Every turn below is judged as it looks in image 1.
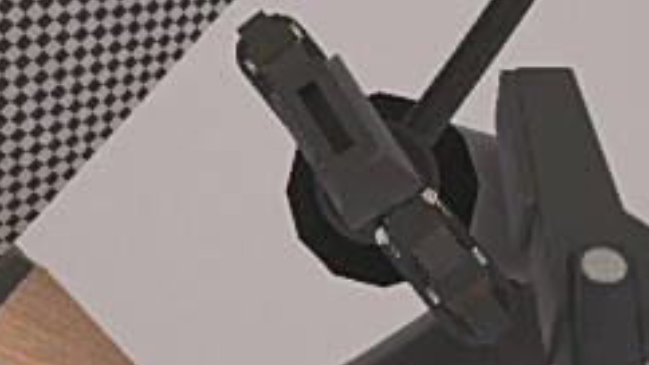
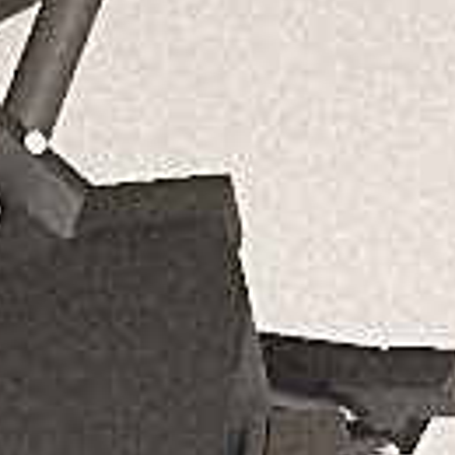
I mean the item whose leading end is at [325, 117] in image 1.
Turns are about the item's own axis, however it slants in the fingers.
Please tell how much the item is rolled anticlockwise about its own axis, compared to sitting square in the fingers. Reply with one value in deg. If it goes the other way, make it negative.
-6
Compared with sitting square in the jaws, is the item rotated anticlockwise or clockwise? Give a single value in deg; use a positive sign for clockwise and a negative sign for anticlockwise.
6
